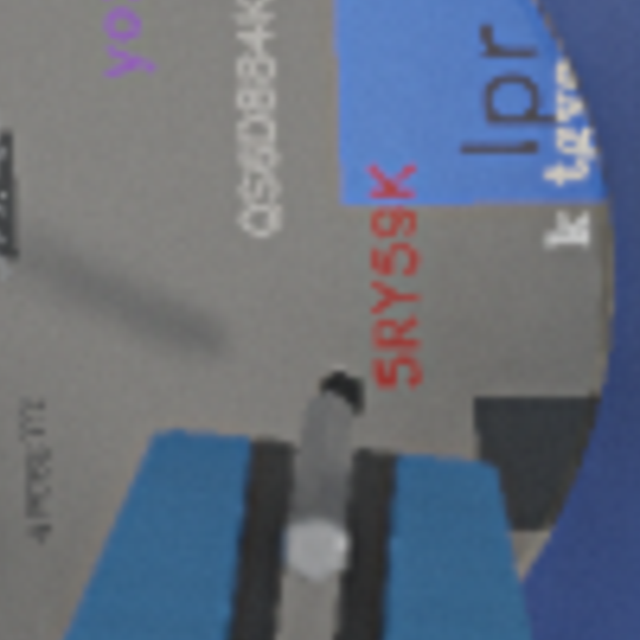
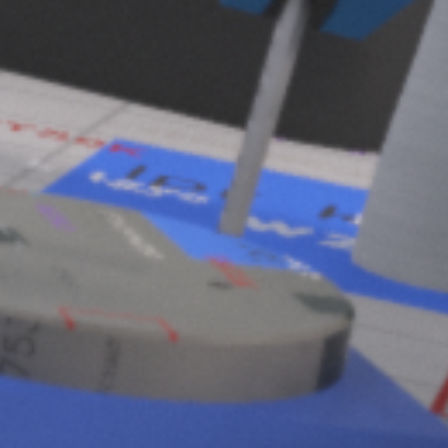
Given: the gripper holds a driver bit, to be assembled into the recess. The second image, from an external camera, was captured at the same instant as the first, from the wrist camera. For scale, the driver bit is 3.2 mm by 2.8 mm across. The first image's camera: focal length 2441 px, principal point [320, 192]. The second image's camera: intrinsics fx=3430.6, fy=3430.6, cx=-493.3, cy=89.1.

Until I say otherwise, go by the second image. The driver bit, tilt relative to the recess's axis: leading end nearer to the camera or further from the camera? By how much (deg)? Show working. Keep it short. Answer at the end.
If it were straight, the driver bit would be seen about 78° from end-on
It's seen about 82° from end-on
Its back end leans 82 - 78 = 4° further from the camera, so its leading end points nearer to the camera
Final answer: 4° nearer
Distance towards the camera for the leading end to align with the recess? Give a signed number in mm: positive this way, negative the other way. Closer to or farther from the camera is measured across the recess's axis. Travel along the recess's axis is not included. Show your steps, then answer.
The second image: leading end at [229, 234], recess at [219, 284]
The first image: leading end at [327, 415], recess at [339, 396]
Let g be the gap along the axis, d the offset away from the second image's camera, and s the offset to the right in the second image
s ≈ 0.1 mm
In the second image it looks 6.1 mm out along the axis: 0.98 g + 0.21 d = 6.1
In the first image it looks 1.4 mm out along the axis: 0.23 g - 0.94 d - 0.25 s = 1.4
Solving: g = 6.2 mm, d = 0.0 mm
Final answer: 0.0
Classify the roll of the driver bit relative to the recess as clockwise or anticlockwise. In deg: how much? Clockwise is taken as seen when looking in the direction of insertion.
Hard to tell from this view: somewhere between 34° clockwise and 3° clockwise. I'd look again from closer, or from another side.
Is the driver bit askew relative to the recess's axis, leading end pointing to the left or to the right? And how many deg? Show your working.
Leading end at [229, 234]
20 mm back along its center line: [277, 72]
If it were straight, that would be at [259, 69]
The difference has a component of 17.5 px to the right
At about 8.72 px/mm, that's 17.5 / 8.72 = 2.0 mm
Its back end leans asin(2.0 / 20) = 6° that way, so its leading end points to the left
Final answer: 6° left
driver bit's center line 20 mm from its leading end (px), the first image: [321, 482]
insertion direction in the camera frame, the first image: [0.14, -0.11, 0.98]
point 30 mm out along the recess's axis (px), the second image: [264, 38]
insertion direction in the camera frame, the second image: [-0.14, 0.97, 0.19]
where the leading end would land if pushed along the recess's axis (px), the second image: [220, 284]
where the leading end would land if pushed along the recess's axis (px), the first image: [340, 396]
